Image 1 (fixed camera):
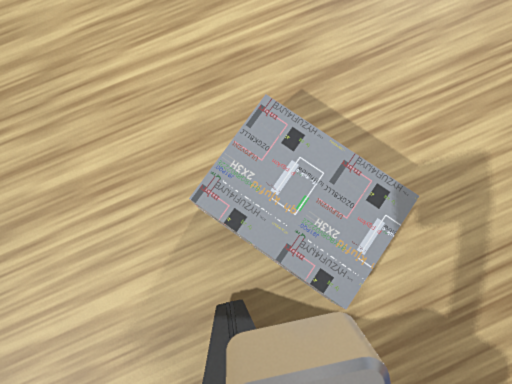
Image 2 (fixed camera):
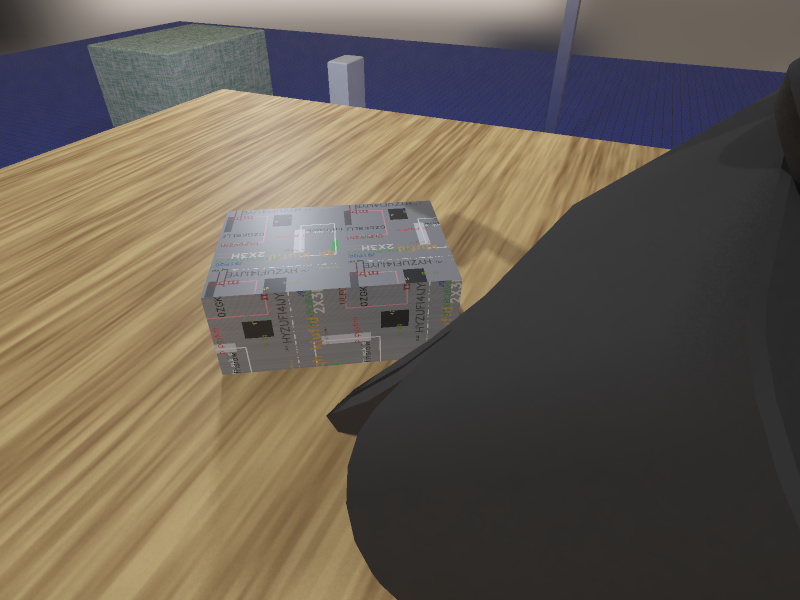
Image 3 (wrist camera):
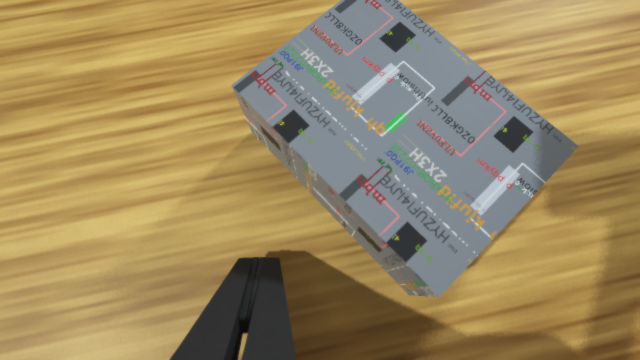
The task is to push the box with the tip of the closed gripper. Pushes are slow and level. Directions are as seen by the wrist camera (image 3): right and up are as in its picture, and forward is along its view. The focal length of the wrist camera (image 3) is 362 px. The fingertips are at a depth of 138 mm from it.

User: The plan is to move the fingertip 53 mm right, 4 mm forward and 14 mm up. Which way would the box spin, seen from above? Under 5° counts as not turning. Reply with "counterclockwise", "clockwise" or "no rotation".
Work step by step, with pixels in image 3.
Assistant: The push goes from (260, 263) to (398, 224).
In image 3, it goes mostly right.
The center of mass is at (389, 137). Projected to the push's height, it's at (385, 146).
The push's line passes below the center of mass.
Pushing right, below the center of mass, turns it counterclockwise.
Answer: counterclockwise
